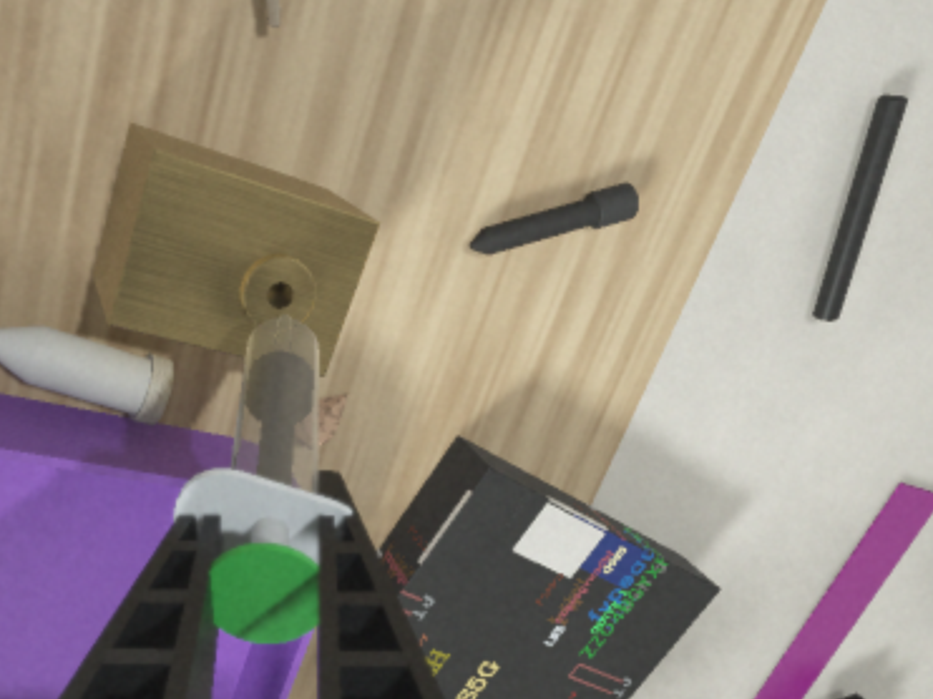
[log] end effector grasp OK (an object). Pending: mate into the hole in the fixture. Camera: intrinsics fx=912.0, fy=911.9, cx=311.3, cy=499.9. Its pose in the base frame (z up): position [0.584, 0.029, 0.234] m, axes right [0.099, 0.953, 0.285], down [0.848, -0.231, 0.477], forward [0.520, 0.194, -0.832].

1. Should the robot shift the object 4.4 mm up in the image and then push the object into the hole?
Not yet. Swing the object's rear end 17 degrees right and 6 degrees up in the image, pivoting on its tip. Then make that move, and push it straight in.
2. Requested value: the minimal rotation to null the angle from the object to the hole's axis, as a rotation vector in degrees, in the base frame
[-17, -5, 0]
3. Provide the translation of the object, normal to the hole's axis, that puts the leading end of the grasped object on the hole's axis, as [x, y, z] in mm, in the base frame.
[-4.4, 0.4, 0.0]
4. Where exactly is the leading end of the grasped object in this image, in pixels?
(285, 319)
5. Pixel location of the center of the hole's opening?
(280, 295)
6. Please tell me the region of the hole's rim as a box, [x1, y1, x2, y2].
[267, 282, 293, 308]
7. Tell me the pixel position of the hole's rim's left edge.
(267, 296)
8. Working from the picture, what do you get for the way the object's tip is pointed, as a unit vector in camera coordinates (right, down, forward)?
[0.01, -0.59, 0.81]
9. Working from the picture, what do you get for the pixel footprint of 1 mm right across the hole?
4.4
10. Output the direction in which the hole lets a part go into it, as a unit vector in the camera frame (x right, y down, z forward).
[-0.28, -0.48, 0.83]
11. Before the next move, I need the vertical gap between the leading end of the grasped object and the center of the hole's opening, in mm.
3.5 mm
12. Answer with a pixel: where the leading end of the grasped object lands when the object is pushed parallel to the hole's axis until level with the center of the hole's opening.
(281, 315)
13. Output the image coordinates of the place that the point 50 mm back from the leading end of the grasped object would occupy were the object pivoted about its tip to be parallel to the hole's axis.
(360, 409)
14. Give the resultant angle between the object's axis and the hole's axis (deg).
18 degrees
